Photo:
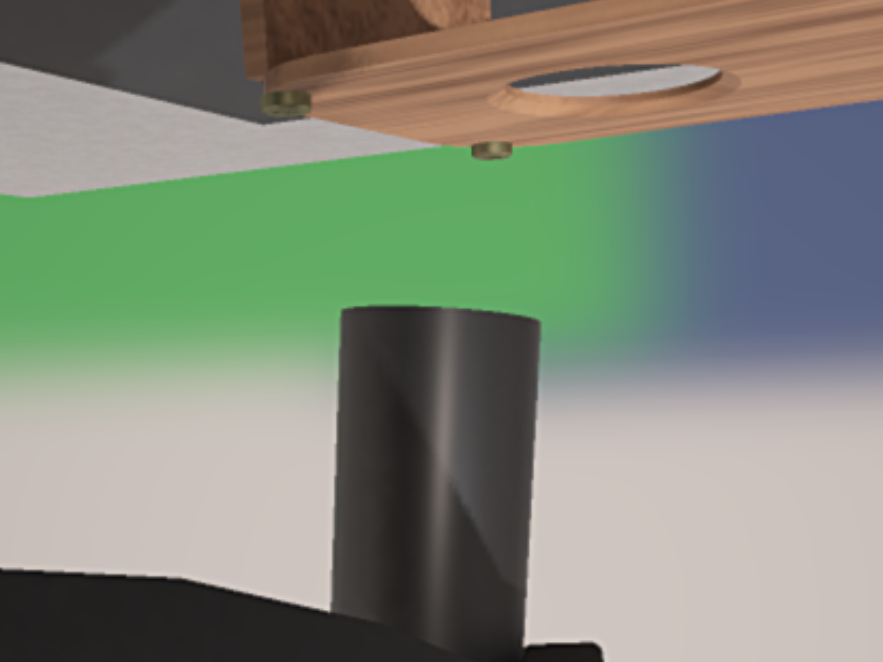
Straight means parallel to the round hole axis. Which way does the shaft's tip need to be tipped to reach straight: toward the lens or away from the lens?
Toward the lens, by 4°.

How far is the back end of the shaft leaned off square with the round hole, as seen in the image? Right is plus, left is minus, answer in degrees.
-5°

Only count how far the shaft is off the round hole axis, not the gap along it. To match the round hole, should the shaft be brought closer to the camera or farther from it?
Farther

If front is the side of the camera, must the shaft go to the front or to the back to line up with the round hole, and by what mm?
To the back, 11.1 mm.

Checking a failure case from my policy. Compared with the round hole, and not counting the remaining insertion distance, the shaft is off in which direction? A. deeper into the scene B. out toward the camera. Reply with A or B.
B

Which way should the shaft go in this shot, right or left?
It should go right.

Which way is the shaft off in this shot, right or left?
It's off to the left.

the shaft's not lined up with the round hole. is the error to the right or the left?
to the left
